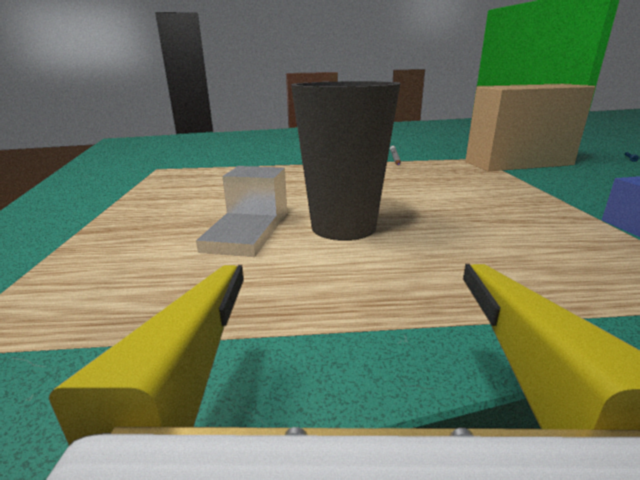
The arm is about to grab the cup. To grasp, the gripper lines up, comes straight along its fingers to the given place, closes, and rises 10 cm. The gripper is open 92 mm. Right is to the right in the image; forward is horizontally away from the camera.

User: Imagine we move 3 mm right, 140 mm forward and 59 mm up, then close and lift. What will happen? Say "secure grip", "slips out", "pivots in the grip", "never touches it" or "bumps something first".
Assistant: secure grip
